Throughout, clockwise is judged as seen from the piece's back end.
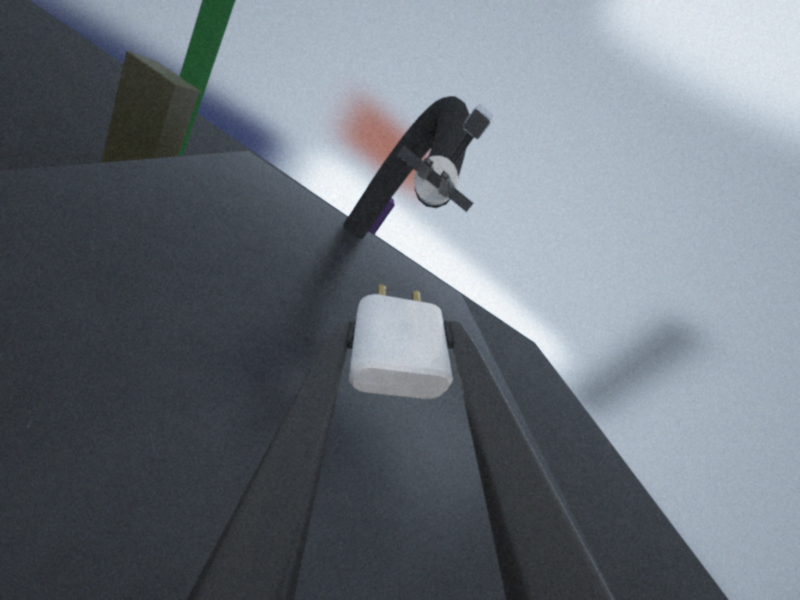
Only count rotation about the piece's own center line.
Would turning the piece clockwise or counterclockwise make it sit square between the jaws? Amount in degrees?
counterclockwise, 14°
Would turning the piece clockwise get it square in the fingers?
no
